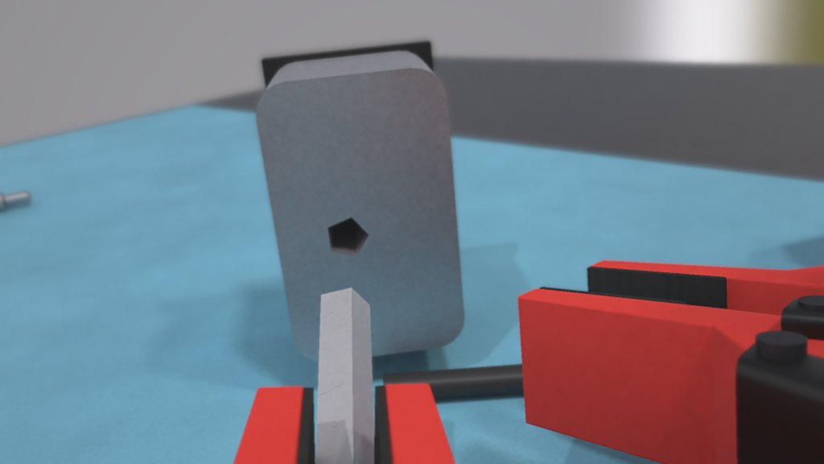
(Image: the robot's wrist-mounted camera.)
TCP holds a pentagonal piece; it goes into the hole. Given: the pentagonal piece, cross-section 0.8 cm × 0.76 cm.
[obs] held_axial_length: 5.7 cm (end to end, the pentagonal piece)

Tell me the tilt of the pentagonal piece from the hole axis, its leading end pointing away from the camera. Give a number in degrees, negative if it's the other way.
-21
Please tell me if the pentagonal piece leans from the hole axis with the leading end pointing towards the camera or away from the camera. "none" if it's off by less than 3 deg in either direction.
Towards
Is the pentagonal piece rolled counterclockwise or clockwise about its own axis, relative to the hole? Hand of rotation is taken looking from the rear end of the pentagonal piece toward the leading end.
Clockwise
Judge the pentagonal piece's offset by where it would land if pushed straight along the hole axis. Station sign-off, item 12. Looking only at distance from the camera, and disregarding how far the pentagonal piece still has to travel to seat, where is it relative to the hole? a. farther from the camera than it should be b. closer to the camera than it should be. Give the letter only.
b
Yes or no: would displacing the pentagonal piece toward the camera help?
No
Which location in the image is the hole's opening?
(347, 237)
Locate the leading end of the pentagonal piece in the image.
(343, 303)
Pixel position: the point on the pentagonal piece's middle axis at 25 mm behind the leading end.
(342, 441)
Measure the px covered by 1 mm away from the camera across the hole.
4.6
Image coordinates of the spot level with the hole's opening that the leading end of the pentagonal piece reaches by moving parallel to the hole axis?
(343, 231)
